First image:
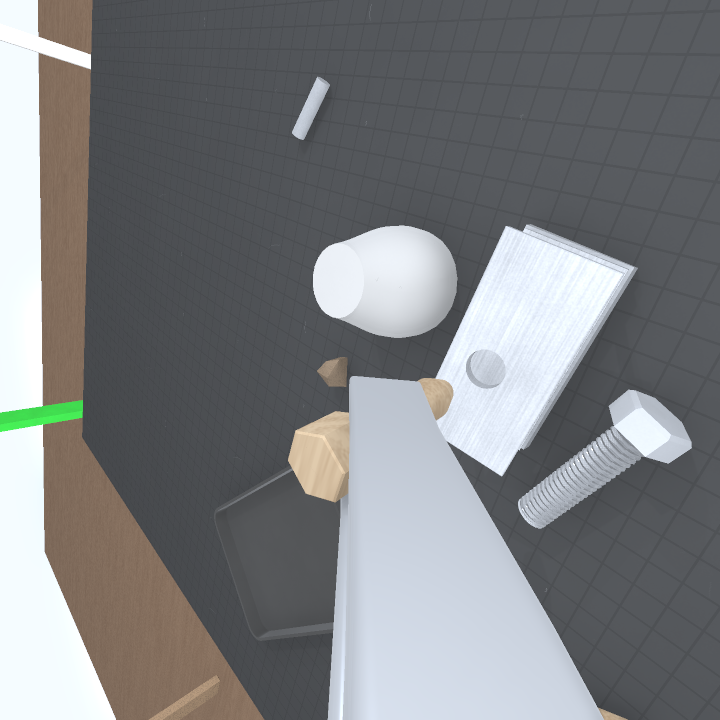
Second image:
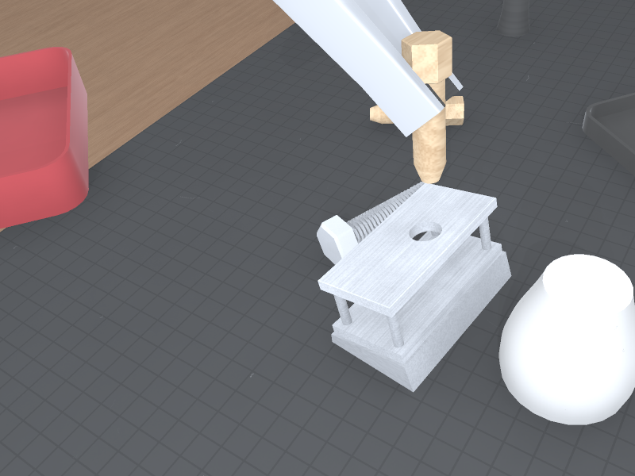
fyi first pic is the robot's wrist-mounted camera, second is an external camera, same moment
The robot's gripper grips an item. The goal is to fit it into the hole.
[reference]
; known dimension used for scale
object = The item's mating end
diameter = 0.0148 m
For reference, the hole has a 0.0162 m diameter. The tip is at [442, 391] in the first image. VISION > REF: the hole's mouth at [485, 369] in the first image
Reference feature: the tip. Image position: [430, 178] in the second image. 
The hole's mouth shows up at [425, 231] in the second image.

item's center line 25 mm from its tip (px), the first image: [404, 413]
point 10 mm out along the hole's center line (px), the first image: [477, 375]
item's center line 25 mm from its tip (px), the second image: [428, 129]
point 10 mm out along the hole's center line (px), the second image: [422, 214]
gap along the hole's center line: 29 mm
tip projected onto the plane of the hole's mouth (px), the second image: [439, 228]
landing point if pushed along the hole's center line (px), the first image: [469, 372]

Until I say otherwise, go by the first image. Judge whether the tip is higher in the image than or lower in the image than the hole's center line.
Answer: lower

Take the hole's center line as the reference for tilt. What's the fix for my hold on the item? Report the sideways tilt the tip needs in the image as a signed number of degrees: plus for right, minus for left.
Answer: -6.6°

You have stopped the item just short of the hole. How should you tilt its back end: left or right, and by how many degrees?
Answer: Right, 6.6°

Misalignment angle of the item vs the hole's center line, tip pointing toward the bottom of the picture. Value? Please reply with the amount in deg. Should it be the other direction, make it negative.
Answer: -2.7

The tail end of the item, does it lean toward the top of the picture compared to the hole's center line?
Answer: no
